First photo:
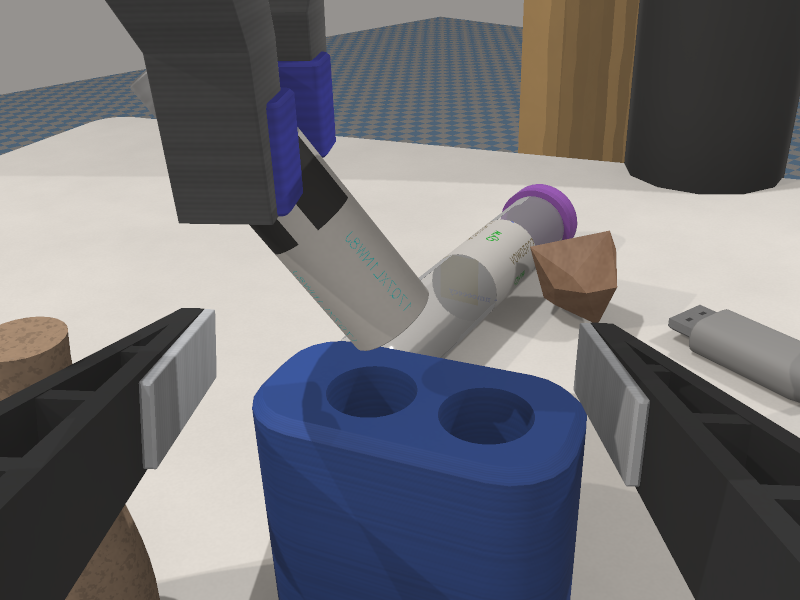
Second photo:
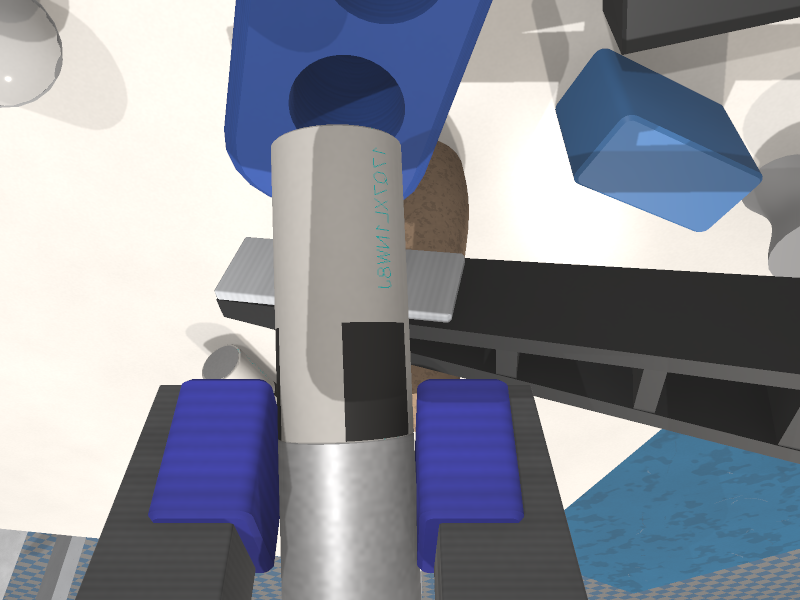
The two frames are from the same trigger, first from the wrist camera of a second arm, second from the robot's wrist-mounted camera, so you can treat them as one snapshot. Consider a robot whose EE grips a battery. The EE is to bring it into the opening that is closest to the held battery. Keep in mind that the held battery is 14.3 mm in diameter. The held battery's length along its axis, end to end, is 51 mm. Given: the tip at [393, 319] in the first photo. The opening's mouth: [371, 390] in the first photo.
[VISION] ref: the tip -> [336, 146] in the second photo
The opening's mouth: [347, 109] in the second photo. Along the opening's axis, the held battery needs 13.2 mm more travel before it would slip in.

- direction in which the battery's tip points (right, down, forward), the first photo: [0.59, 0.72, 0.35]
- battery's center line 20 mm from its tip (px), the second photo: [342, 326]
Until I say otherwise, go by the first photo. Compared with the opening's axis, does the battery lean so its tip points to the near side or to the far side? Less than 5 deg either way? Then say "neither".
neither
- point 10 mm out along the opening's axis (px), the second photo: [342, 157]
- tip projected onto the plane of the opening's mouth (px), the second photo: [343, 81]
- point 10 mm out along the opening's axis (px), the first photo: [368, 337]
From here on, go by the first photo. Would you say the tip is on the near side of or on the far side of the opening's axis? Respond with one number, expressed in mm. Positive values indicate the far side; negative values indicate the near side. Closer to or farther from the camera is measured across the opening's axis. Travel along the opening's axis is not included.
-0.4
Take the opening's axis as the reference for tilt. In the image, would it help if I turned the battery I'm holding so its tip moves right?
No
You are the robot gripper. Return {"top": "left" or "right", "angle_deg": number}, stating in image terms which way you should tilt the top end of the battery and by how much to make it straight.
{"top": "right", "angle_deg": 35}
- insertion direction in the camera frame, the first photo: [0.03, 0.89, 0.46]
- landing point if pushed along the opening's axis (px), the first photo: [395, 390]
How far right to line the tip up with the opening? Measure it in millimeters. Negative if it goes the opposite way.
-3.9
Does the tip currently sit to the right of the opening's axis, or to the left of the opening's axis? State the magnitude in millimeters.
3.9 mm right
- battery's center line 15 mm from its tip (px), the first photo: [332, 247]
